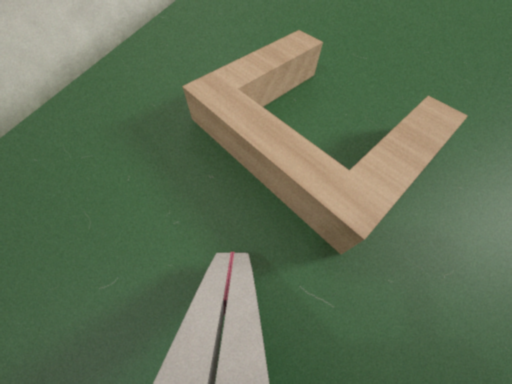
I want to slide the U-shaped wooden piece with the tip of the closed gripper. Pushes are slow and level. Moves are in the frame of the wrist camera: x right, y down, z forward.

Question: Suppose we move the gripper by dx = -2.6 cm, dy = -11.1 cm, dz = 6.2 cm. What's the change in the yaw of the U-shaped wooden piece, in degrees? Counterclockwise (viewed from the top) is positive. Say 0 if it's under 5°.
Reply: -11

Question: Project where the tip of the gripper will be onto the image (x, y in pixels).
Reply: [209, 103]

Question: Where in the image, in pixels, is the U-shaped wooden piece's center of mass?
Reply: [303, 126]

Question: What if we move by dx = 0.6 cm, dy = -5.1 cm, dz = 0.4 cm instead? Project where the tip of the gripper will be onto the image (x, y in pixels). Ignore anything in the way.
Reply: [243, 166]
